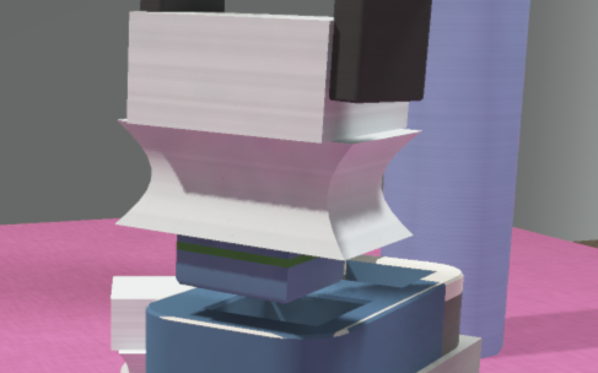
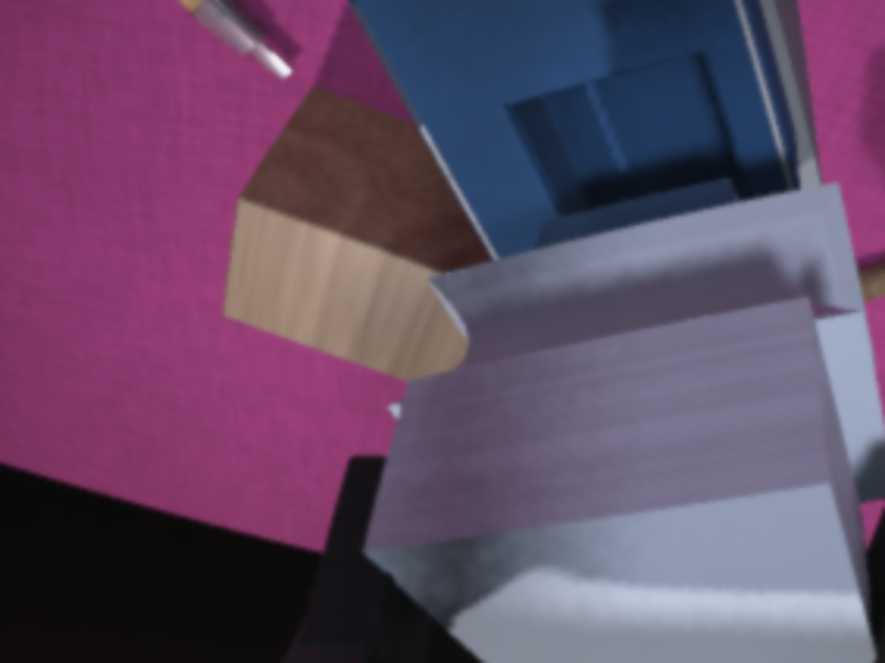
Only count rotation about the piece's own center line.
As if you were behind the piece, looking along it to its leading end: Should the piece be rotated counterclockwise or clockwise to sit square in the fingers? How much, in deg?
Clockwise, 19°

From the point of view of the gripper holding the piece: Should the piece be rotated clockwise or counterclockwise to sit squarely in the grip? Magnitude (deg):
Clockwise, 19°

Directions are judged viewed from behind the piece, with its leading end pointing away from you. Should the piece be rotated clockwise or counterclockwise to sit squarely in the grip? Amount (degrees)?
Clockwise, 19°

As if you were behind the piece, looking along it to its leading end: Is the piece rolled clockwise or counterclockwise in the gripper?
Counterclockwise
